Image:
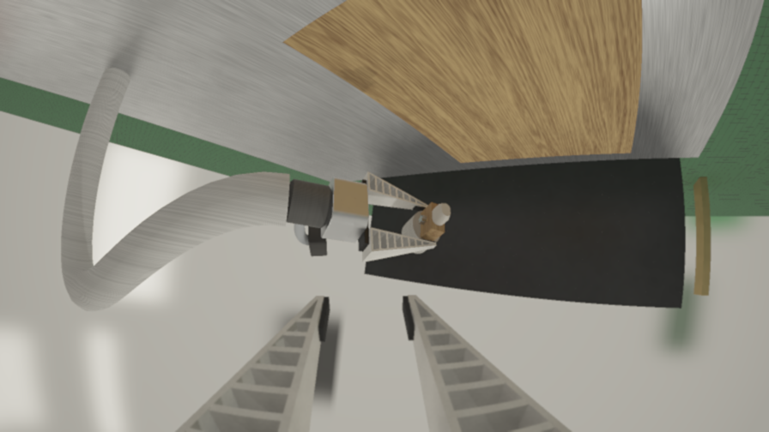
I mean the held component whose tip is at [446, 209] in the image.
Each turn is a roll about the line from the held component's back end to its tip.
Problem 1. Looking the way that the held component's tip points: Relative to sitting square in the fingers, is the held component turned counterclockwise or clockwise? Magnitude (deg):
counterclockwise, 8 degrees
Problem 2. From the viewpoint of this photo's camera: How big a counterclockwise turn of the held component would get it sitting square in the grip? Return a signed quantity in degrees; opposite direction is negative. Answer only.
8
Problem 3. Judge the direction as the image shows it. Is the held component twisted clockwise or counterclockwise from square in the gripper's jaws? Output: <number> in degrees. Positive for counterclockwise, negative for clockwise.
-8
